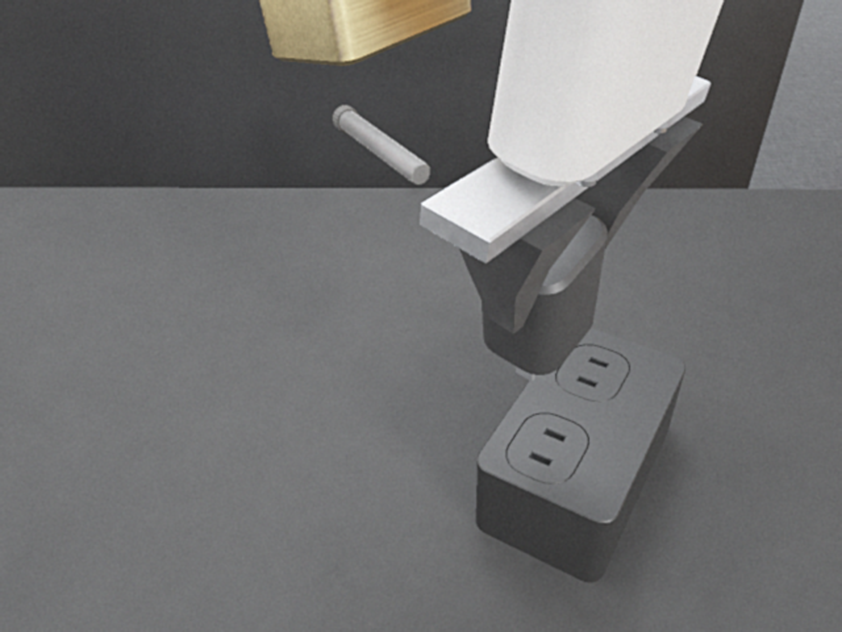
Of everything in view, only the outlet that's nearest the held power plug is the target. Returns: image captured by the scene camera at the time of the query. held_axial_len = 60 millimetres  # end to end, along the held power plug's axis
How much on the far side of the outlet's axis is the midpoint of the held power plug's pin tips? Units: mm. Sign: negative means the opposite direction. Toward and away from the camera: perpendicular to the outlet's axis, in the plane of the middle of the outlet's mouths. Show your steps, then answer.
Tip at (536,362), outlet at (547,446)
Gap along the axis ≈ 39.3 mm
Pushed straight in, it lands at (528,441)
Its miss has a component of 2.7 px further from the camera
Scale that way ≈ 2.11 px/mm
Offset = 2.7 / 2.11 = 1.3 mm
Answer: +1.3
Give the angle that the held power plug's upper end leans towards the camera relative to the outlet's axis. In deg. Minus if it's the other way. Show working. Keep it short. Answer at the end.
Tip at (536,362)
30 mm back along its center line: (539,308)
If it were straight, that would be at (543,290)
The difference has a component of 15.3 px nearer to the camera
At about 2.06 px/mm, that's 15.3 / 2.06 = 7.4 mm
Its upper end leans asin(7.4 / 30) = 14° that way, so its tip points further from the camera
Answer: +14
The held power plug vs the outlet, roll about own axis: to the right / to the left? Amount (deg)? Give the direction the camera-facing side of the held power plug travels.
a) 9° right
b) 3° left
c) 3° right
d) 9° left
d
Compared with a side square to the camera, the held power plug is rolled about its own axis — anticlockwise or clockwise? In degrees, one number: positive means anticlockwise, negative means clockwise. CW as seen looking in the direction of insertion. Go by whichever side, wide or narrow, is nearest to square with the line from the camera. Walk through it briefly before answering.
Across its tip, its midline runs from (528,358) to (544,367)
Square to the camera, that would run from (526,362) to (545,363)
So it's rolled about 31° clockwise
Answer: -31
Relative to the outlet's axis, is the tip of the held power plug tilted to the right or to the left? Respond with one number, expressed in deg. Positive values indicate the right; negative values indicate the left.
+1
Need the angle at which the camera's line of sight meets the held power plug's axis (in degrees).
33
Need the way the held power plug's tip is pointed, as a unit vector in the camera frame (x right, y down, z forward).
[0.09, 0.59, 0.80]
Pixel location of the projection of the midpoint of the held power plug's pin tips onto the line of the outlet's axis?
(557,368)
